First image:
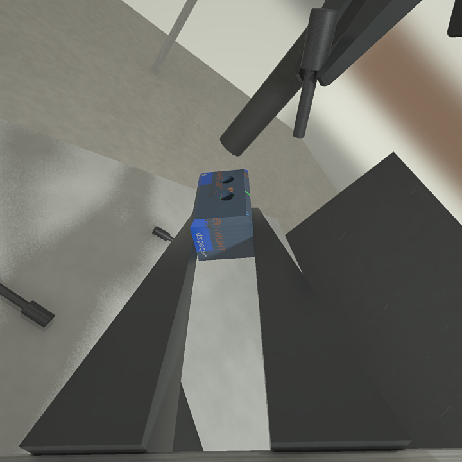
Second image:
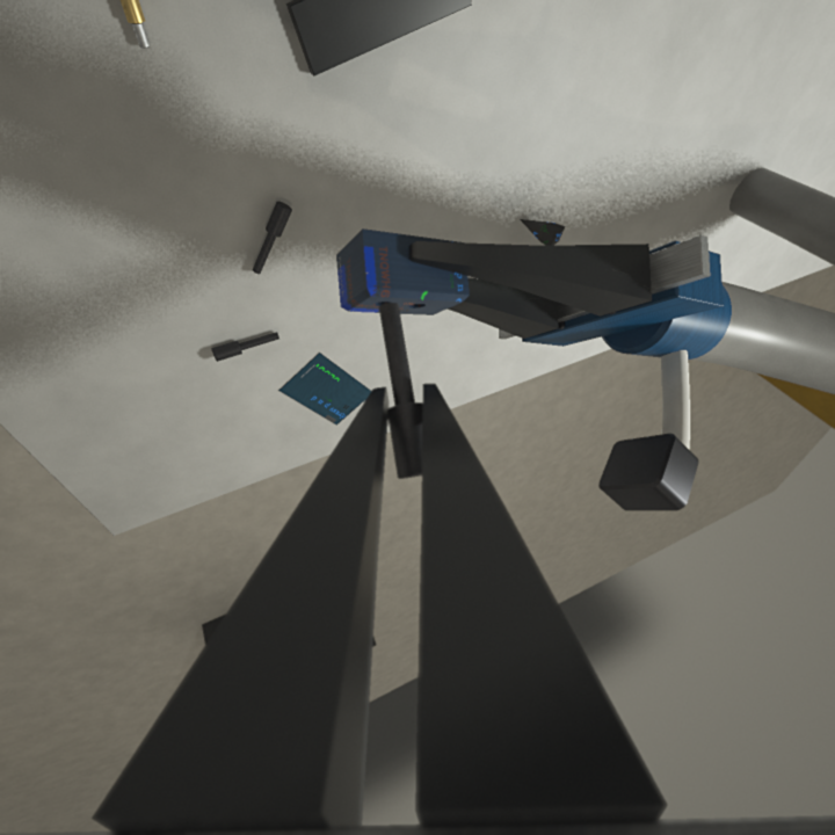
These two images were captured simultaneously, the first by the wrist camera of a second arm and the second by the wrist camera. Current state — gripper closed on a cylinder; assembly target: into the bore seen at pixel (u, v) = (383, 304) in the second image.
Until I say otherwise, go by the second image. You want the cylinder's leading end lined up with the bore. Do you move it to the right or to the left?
left
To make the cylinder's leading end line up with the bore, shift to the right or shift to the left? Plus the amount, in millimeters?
left, 2 mm
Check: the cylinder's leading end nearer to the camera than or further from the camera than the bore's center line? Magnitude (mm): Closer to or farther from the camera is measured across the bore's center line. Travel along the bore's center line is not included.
nearer, 45 mm
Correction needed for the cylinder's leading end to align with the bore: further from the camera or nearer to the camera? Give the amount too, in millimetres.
further, 45 mm
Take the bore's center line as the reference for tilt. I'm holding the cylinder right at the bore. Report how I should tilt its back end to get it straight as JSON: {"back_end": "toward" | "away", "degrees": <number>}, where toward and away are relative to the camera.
{"back_end": "away", "degrees": 7}
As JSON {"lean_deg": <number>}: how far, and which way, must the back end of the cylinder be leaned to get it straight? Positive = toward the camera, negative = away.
{"lean_deg": -7}
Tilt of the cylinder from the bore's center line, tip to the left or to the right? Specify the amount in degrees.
left, 4 degrees
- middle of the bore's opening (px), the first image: (226, 179)
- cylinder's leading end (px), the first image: (298, 135)
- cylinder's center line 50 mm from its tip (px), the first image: (322, 20)
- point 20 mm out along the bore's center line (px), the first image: (222, 143)
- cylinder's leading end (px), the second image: (388, 306)
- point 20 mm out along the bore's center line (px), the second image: (387, 353)
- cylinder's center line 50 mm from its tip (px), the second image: (415, 463)
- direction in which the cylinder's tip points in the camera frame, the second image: [-0.17, -0.98, 0.14]
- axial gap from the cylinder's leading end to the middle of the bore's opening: 12 mm
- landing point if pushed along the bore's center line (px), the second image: (385, 267)
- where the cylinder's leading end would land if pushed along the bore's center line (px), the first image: (297, 156)
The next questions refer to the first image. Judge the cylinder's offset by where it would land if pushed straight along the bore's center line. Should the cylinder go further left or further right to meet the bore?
left
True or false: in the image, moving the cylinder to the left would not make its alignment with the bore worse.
True
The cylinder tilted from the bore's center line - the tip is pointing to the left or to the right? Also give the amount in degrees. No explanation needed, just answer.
left, 8 degrees
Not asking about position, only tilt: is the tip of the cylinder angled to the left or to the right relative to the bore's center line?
left
